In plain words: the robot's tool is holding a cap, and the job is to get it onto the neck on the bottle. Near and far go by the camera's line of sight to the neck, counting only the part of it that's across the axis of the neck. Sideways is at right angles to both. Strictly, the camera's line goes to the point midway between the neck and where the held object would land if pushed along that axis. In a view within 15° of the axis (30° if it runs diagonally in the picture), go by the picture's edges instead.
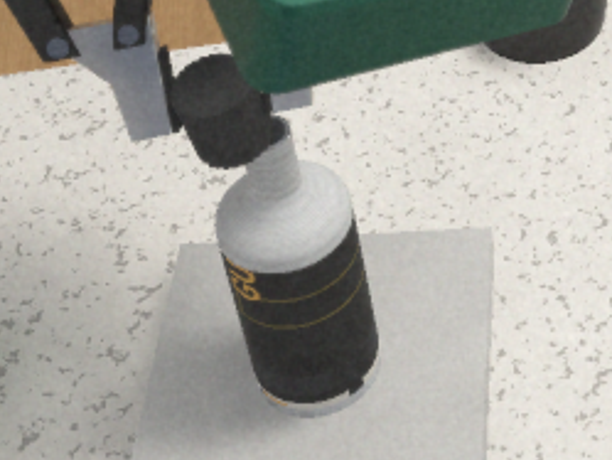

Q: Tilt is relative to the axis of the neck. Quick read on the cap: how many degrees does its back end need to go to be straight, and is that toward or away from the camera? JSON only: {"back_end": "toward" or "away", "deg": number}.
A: {"back_end": "away", "deg": 5}
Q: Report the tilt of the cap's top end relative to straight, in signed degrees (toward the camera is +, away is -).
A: +5°
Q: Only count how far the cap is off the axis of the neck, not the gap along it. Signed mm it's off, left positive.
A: 6.8 mm
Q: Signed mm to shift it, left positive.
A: -6.8 mm
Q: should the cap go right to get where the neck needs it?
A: yes
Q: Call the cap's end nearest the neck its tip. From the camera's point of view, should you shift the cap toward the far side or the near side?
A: The far side
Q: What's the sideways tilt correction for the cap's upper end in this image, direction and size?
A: Right, 6°
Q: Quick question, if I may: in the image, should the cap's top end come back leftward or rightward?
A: It should come back 6° rightward.
